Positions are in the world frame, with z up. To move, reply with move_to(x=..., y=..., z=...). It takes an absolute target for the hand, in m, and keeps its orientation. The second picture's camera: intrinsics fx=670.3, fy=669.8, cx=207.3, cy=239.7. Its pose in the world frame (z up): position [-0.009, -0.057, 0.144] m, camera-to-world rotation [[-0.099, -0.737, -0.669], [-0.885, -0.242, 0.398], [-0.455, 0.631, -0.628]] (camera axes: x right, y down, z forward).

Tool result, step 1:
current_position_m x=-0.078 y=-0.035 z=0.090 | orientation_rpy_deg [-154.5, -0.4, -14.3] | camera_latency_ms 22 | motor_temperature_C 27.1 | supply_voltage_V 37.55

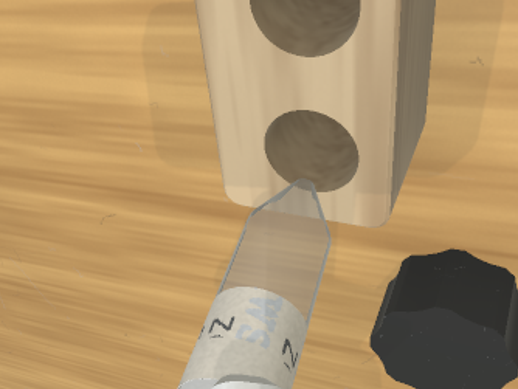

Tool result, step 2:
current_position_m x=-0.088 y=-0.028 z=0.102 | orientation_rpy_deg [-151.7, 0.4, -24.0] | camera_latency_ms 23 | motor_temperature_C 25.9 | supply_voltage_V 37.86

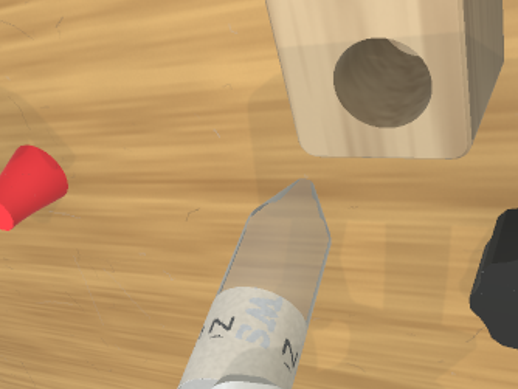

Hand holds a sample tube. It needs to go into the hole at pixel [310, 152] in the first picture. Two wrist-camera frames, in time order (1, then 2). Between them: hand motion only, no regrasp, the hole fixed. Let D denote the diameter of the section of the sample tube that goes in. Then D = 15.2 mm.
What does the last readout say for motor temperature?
25.9 C
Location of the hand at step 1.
x=-0.078 y=-0.035 z=0.090
